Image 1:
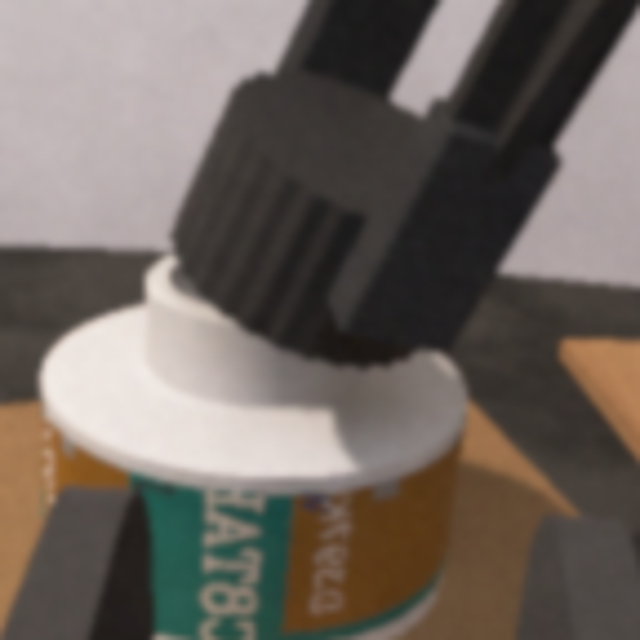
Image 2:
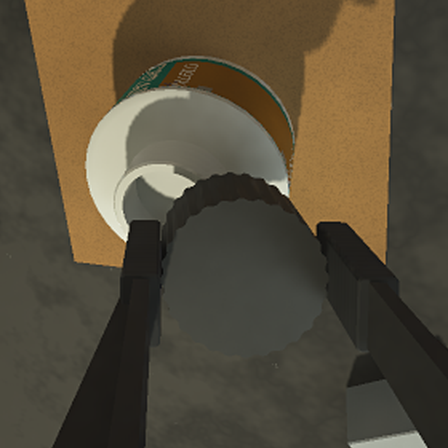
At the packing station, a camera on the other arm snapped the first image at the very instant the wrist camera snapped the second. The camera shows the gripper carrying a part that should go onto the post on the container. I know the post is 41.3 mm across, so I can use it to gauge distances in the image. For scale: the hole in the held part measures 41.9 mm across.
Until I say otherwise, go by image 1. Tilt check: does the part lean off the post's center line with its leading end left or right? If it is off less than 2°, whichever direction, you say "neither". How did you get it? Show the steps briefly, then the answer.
Leading end at (301, 278)
20 mm back along its center line: (351, 180)
If it were straight, that would be at (310, 162)
The difference has a component of 41.3 px right
At about 6.41 px/mm, that's 41.3 / 6.41 = 6.4 mm
Its back end leans asin(6.4 / 20) = 19° that way, so its leading end points left
Answer: left

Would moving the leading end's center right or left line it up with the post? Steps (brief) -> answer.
Leading end at (301, 278), post at (262, 279)
Gap along the axis ≈ 9.4 mm
Pushed straight on, it lands at (297, 330)
Its miss has a component of 38.3 px right
Scale that way ≈ 5.82 px/mm
Offset = 38.3 / 5.82 = 6.6 mm
Answer: left

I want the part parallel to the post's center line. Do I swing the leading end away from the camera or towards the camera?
towards

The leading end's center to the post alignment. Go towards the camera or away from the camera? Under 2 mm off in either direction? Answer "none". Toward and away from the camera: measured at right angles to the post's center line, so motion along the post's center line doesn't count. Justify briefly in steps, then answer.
Image 1: leading end at (301, 278), post at (262, 279)
Image 2: leading end at (232, 241), post at (168, 214)
Let g be the gap along the axis, d the offset away from image 1's camera, and s the offset to the right in image 1
s ≈ 6.6 mm
In image 1 it looks 0.6 mm out along the axis: 0.93 g + 0.36 d = 0.6
In image 2 it looks 22.0 mm across the axis (right is positive): -0.99 d - 0.1 s = 22.0
Solving: g = 9.5 mm, d = -22.9 mm
Answer: away

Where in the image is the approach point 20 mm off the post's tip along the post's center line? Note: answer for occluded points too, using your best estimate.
(269, 174)

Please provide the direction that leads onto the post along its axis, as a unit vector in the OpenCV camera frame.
[-0.07, 0.81, 0.58]

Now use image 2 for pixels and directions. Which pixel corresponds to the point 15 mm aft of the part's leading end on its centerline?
(238, 261)

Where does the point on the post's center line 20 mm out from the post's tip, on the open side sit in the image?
(151, 249)

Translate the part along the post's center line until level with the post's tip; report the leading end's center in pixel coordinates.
(236, 224)
